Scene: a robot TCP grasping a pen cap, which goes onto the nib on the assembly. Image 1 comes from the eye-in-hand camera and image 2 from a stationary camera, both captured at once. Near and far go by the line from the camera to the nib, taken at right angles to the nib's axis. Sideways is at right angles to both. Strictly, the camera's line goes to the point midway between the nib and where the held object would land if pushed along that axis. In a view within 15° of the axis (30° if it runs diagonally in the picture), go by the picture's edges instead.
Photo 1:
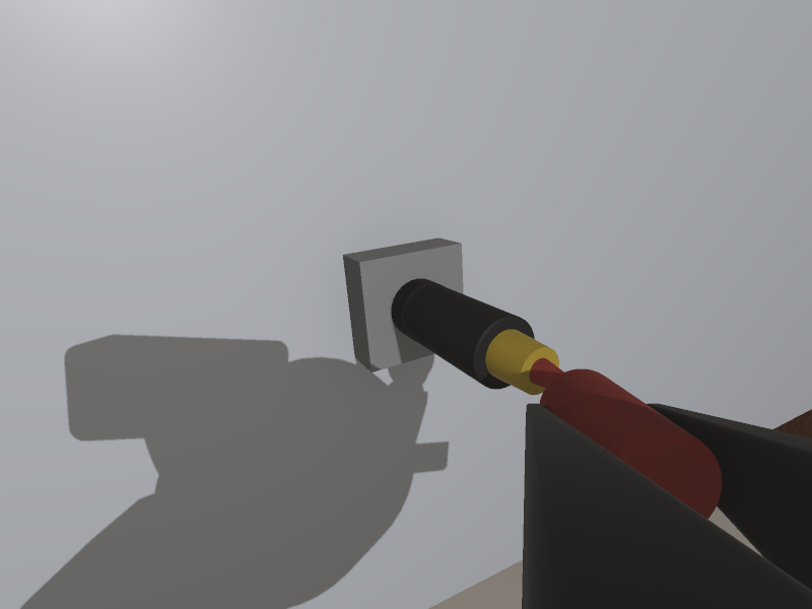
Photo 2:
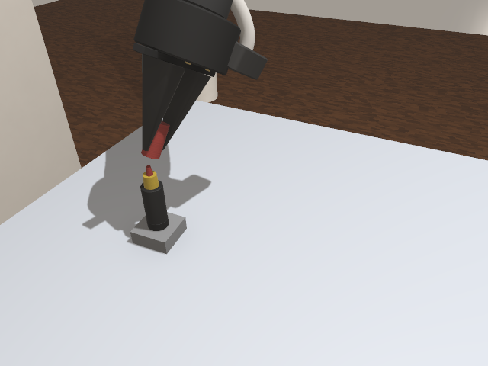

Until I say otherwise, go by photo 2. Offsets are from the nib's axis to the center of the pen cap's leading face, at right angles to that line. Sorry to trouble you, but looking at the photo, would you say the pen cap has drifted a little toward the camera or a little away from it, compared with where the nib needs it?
away
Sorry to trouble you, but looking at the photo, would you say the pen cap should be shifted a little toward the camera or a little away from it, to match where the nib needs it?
toward
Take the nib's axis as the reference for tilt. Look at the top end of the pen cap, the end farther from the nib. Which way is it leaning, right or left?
Right
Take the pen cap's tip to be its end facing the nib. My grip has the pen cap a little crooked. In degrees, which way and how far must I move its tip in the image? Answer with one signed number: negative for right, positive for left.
-25°
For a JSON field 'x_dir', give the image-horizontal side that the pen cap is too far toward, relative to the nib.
right
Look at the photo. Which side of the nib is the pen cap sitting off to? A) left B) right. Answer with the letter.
B
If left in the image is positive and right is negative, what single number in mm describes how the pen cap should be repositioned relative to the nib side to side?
+3.6 mm
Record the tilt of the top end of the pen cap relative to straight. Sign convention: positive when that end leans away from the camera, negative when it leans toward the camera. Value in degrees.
15°
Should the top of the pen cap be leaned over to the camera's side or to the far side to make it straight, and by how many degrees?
To the camera's side, 15 degrees.
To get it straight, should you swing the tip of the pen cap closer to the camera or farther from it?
farther
